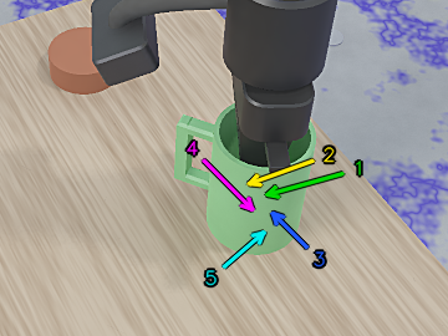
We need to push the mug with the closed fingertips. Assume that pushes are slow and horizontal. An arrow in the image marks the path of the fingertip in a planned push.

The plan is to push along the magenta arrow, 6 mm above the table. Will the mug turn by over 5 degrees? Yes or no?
Yes
